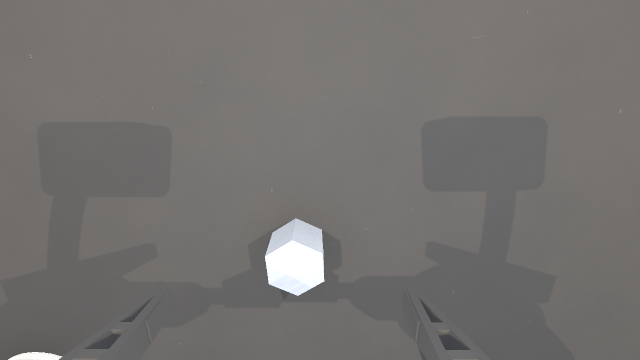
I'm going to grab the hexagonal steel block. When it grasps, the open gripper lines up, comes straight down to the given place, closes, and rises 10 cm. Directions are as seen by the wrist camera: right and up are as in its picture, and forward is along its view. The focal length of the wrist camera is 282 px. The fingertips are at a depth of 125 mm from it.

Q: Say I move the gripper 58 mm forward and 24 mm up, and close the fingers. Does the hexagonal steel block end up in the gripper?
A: No

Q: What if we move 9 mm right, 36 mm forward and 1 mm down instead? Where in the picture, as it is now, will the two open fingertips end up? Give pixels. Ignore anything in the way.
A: (222, 271) and (399, 272)

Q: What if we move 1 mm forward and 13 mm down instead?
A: (174, 324) and (401, 324)

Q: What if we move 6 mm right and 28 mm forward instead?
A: (211, 275) and (398, 276)

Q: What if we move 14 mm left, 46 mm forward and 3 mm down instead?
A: (190, 271) and (357, 271)

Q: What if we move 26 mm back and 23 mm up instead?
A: (134, 261) and (424, 262)

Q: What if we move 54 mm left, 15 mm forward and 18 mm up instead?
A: (80, 247) and (285, 248)

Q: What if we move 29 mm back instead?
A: (128, 332) and (427, 333)

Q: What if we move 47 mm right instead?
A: (280, 296) and (508, 297)
